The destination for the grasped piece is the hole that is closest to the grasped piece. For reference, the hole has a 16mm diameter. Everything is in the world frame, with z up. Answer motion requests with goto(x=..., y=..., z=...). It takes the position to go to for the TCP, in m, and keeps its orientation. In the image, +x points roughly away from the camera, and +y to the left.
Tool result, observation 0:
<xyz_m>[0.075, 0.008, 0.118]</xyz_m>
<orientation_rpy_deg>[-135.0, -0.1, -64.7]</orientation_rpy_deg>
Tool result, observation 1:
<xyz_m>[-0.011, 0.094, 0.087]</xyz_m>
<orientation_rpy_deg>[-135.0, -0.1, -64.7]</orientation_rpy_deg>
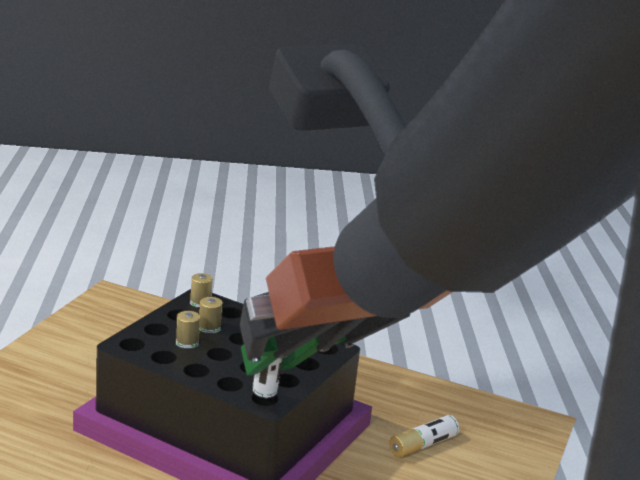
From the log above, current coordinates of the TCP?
[-0.011, 0.094, 0.087]

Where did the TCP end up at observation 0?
[0.075, 0.008, 0.118]
